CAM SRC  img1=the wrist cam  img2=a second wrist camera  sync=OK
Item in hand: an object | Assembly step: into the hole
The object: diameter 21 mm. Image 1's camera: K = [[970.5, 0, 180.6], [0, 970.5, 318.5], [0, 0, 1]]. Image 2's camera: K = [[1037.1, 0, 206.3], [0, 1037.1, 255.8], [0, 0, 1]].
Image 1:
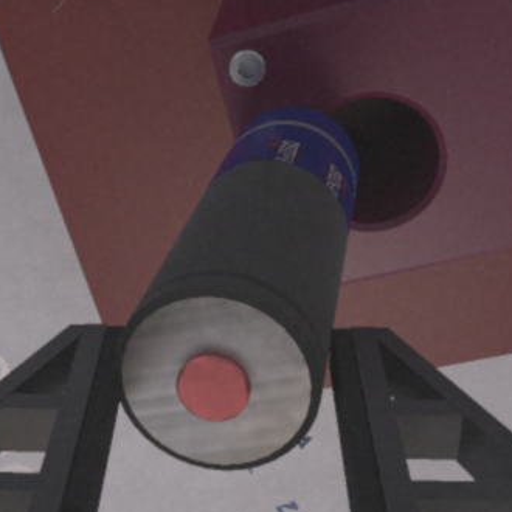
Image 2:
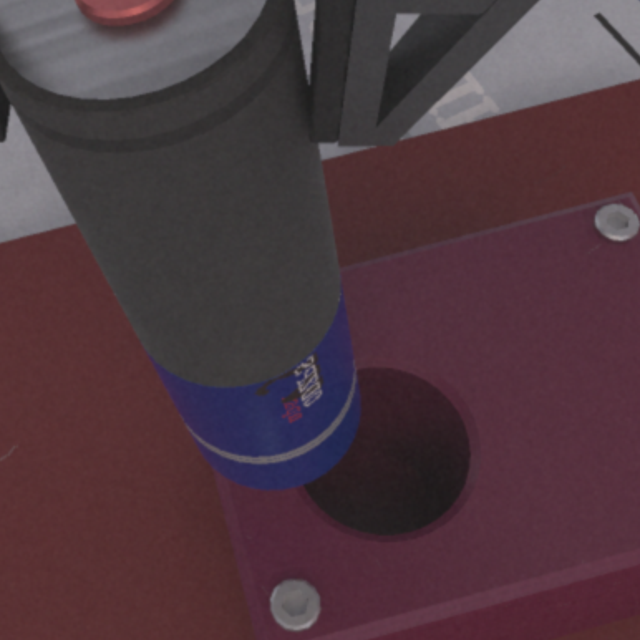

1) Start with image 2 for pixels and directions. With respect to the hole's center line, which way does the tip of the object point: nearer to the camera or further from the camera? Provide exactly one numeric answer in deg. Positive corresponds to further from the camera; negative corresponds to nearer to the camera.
-1
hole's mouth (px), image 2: (381, 444)
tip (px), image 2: (274, 408)
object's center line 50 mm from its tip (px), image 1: (245, 299)
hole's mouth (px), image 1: (372, 164)

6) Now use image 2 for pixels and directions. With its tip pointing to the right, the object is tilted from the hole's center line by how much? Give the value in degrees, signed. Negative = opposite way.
6

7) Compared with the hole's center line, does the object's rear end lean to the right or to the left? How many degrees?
left, 6°

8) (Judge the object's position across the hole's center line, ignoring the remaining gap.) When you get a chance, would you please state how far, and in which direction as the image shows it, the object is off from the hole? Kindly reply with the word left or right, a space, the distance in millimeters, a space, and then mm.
left 13.4 mm

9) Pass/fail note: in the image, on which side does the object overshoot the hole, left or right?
Left
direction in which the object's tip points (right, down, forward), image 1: [0.21, -0.44, 0.88]
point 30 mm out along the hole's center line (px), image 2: (397, 345)
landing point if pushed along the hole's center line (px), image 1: (293, 153)
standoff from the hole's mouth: 8.4 mm
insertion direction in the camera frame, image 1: [0.11, -0.47, 0.88]

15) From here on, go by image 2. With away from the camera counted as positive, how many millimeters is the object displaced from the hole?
0.9 mm

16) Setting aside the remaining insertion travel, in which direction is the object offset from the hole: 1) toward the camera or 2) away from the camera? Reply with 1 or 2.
2
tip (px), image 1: (292, 169)
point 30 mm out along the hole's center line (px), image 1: (385, 234)
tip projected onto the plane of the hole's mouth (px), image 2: (276, 432)
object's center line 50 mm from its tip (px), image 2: (191, 166)
